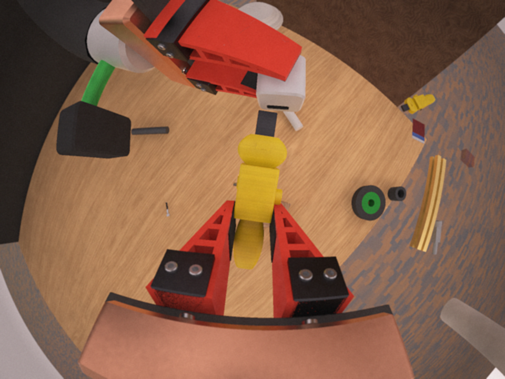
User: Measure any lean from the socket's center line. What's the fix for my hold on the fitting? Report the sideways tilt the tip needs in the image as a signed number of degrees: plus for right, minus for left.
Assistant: -4°
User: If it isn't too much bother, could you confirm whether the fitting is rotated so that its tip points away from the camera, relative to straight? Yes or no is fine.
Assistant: No
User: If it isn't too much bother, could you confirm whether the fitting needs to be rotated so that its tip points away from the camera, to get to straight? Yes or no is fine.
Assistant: Yes
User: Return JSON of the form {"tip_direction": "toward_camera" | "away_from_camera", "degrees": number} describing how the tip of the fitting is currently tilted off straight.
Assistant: {"tip_direction": "toward_camera", "degrees": 5}
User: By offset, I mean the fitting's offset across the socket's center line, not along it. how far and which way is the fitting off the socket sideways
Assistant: 4.8 mm left
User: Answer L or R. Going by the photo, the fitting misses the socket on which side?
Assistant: L
